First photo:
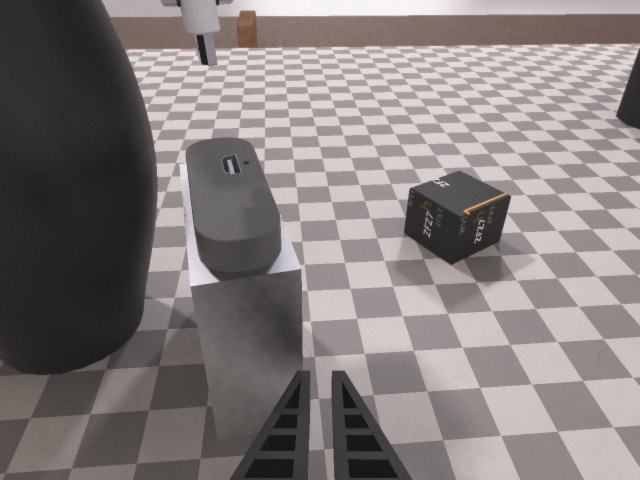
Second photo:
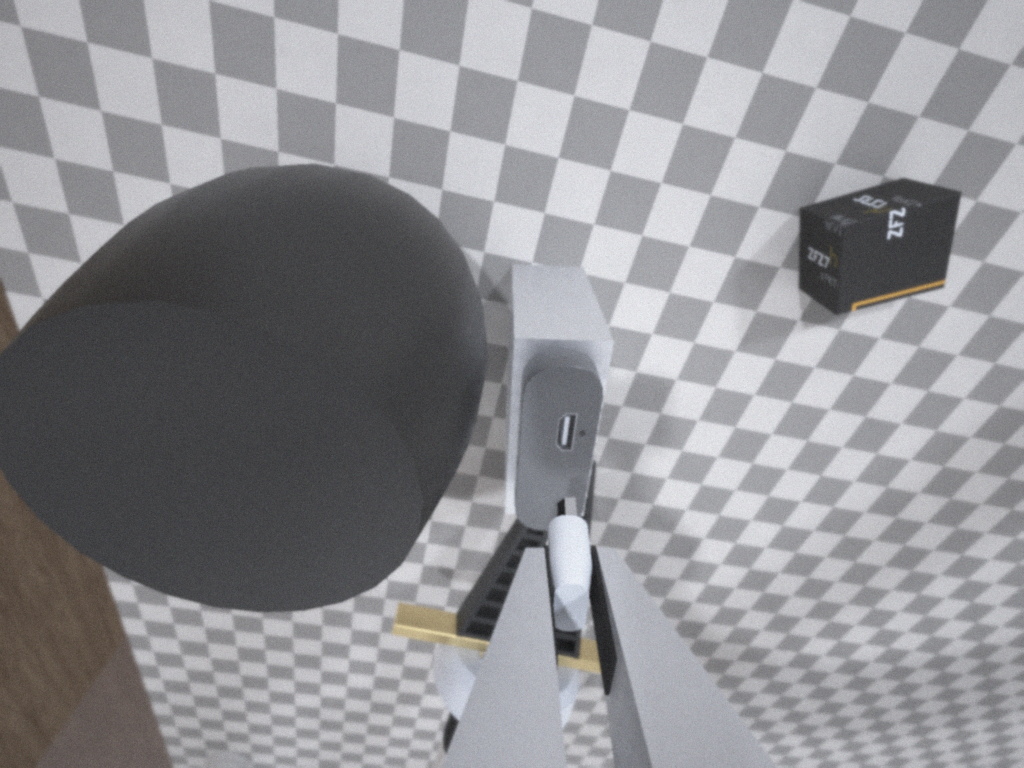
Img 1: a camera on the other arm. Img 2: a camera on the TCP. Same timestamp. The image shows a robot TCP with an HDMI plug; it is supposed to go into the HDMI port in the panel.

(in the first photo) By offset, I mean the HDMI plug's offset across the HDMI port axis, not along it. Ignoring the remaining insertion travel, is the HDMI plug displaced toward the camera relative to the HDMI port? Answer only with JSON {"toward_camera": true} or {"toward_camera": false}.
{"toward_camera": true}
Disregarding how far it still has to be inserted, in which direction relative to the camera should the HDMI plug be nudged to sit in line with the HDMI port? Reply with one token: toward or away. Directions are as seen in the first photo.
away
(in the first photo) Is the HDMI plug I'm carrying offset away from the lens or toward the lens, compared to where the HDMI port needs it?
It's offset toward the lens.
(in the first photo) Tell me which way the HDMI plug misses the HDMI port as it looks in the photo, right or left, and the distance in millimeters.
Left, 4 millimeters
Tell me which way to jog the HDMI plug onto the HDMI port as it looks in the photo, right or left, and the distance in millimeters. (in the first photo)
Right, 4 millimeters
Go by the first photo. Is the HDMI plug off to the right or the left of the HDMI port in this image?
The left
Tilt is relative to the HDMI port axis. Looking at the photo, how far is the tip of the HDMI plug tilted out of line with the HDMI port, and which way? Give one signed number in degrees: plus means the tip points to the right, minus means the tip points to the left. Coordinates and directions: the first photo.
4°
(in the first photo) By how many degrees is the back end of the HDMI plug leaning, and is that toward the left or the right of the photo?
4°, toward the left.
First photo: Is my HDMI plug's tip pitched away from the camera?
No.
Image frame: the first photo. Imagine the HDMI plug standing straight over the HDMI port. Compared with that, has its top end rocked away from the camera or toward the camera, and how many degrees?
Away from the camera, 3 degrees.
